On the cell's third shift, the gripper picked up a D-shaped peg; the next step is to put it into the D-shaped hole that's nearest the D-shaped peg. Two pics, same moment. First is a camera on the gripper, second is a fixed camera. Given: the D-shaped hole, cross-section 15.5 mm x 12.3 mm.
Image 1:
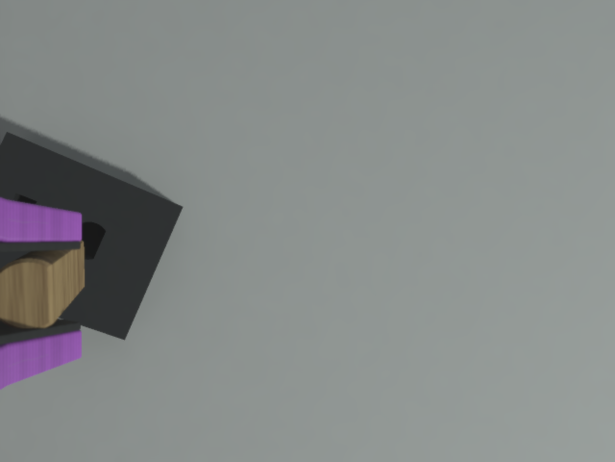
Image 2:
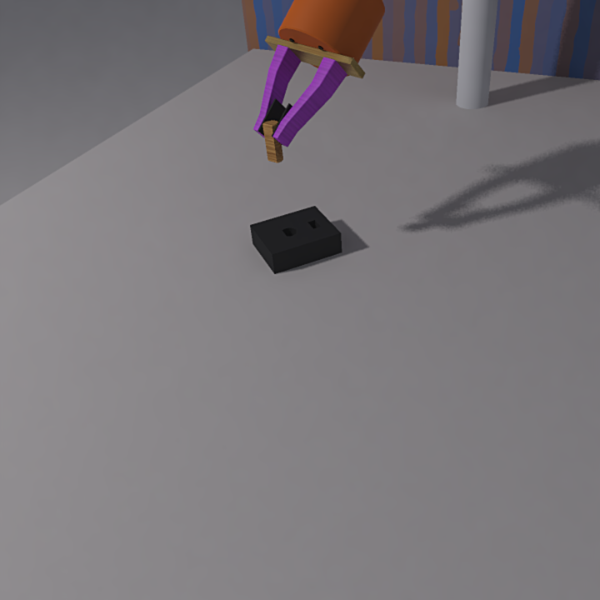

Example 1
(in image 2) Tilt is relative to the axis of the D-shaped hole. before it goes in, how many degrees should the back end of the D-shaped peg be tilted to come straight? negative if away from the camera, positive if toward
+5°

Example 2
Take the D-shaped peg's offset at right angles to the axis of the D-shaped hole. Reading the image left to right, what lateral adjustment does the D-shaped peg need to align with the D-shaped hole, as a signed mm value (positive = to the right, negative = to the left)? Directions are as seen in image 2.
+4.7 mm

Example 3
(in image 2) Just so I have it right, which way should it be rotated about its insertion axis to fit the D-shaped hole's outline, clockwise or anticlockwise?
Clockwise

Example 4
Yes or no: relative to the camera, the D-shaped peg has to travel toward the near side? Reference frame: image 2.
No

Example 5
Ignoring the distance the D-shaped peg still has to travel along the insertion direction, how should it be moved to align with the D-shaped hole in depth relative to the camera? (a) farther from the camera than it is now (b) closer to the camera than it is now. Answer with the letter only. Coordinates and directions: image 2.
a
